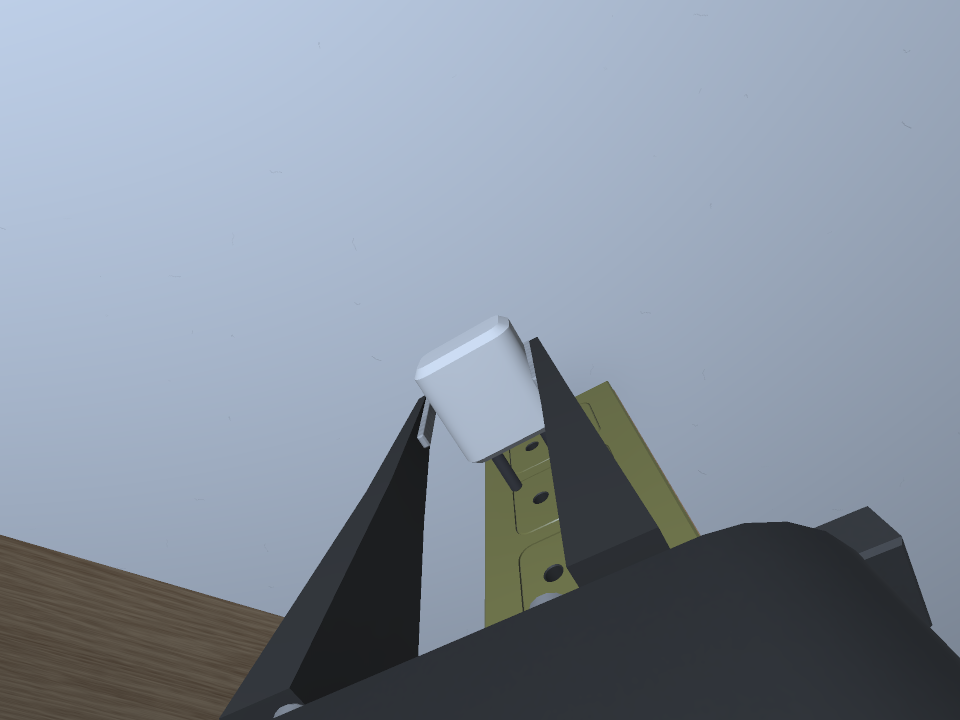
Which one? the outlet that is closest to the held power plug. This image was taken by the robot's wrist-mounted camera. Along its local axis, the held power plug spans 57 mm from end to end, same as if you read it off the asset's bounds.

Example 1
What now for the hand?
Shift the held power plug 5.1 mm right and 2.9 mm farther from the camera. Then push it straight in.
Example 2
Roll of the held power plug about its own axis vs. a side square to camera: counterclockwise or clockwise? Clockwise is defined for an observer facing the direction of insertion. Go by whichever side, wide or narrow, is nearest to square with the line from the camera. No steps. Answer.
Clockwise
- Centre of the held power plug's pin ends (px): [541, 476]
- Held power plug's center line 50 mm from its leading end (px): [468, 358]
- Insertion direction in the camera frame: [0.50, 0.82, 0.28]
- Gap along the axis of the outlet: 9.9 mm
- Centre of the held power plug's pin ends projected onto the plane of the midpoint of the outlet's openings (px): [554, 497]
